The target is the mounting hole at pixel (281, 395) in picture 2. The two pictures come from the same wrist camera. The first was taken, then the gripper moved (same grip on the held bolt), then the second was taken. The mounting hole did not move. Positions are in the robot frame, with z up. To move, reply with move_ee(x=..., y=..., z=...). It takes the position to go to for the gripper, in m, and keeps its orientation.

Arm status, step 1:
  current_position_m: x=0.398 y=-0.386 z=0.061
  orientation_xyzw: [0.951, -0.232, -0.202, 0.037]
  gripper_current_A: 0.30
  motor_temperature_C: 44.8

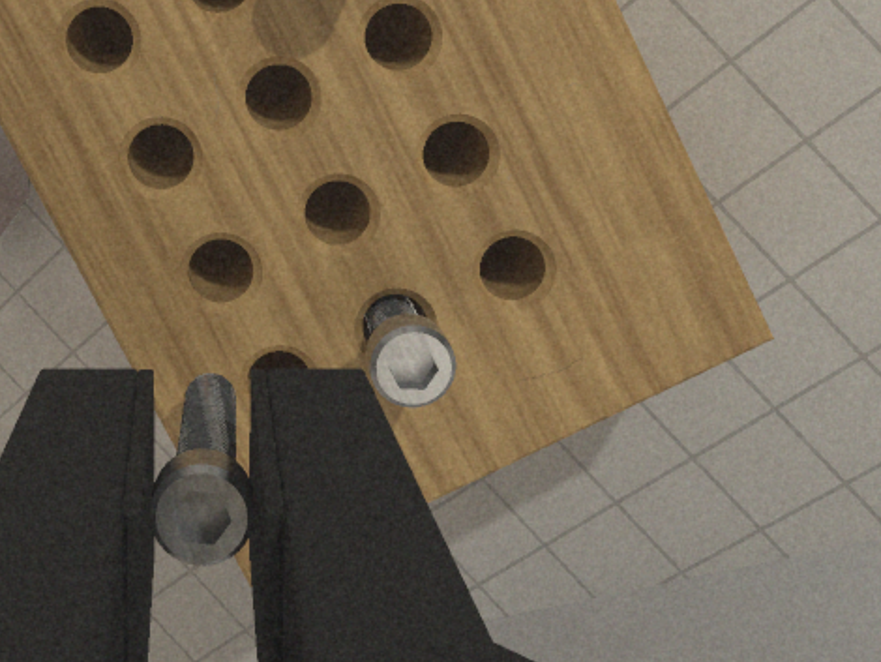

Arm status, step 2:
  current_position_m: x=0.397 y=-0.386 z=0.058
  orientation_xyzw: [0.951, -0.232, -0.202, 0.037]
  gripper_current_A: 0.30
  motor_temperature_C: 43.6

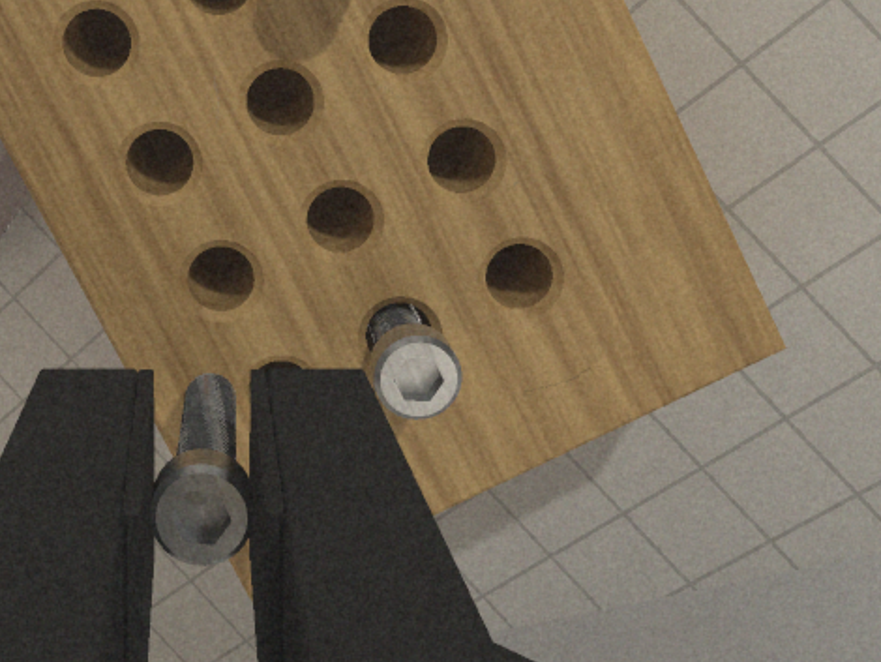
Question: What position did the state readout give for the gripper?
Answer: x=0.397 y=-0.386 z=0.058
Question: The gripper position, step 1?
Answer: x=0.398 y=-0.386 z=0.061
